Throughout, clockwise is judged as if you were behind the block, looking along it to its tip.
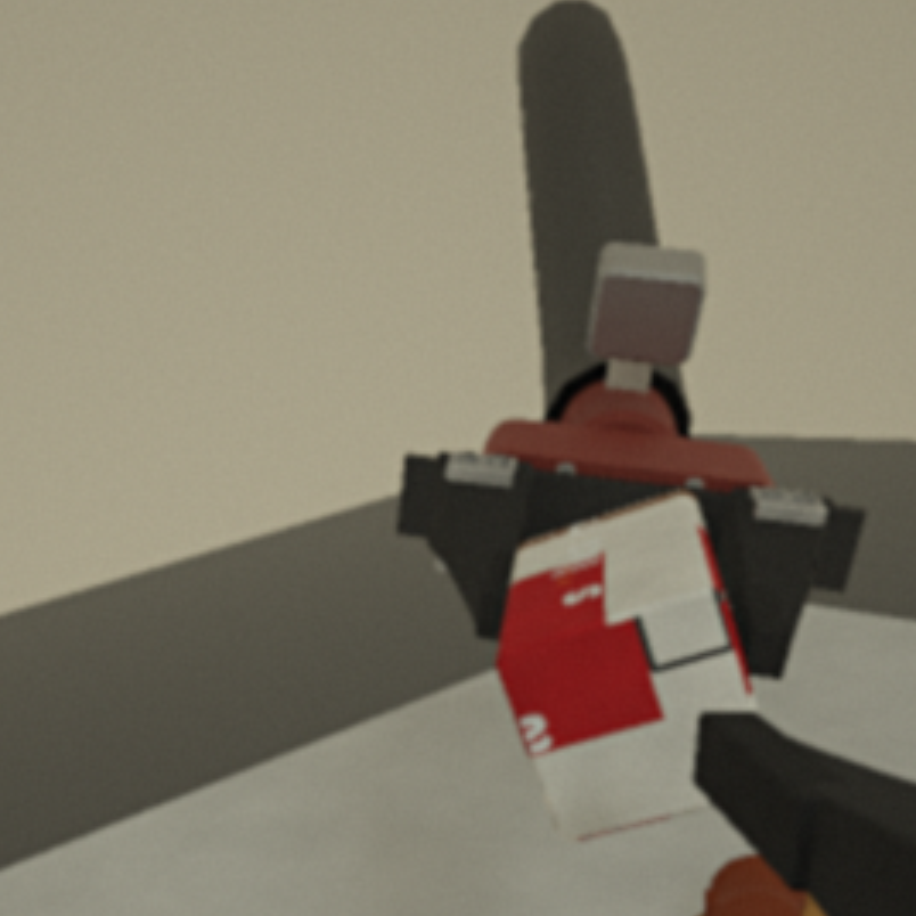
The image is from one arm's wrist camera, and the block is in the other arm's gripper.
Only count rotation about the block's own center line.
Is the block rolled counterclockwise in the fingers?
no

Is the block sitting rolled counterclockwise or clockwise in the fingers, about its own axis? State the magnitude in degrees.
27° clockwise

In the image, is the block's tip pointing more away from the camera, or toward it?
toward
